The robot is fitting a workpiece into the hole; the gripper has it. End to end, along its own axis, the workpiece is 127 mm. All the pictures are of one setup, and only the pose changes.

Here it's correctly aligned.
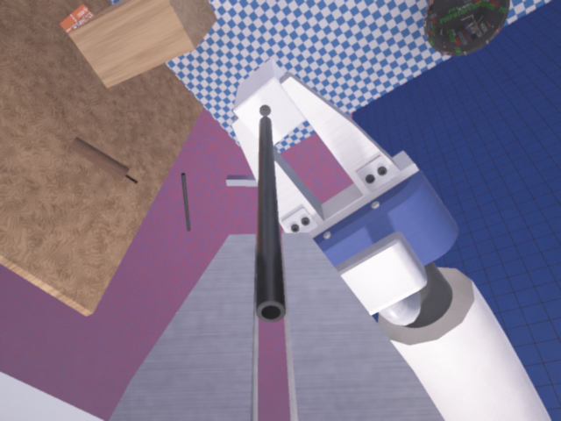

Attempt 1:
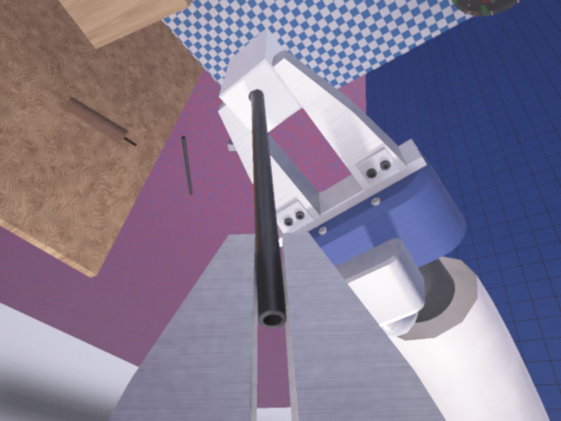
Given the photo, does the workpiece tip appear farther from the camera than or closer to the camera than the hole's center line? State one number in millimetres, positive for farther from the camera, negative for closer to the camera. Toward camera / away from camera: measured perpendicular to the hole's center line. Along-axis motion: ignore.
-0.9
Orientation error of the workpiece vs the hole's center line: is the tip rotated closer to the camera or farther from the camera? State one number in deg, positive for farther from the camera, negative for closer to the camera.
0
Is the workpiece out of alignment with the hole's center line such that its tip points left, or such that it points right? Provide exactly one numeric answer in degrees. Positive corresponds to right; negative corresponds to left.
-4
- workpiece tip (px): [257, 95]
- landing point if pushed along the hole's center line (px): [257, 95]
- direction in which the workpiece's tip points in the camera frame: [-0.05, -0.61, 0.79]

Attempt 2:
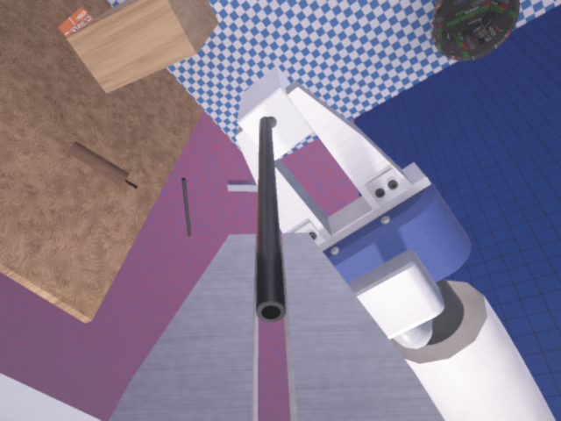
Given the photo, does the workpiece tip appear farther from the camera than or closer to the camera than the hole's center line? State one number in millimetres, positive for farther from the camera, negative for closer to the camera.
-2.5
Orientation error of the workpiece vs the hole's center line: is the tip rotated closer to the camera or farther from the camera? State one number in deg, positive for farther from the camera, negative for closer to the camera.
0
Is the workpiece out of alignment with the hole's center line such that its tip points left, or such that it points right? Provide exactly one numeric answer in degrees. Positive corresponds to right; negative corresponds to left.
0
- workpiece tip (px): [265, 122]
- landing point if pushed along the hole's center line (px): [265, 117]
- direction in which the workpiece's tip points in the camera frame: [-0.02, -0.51, 0.86]
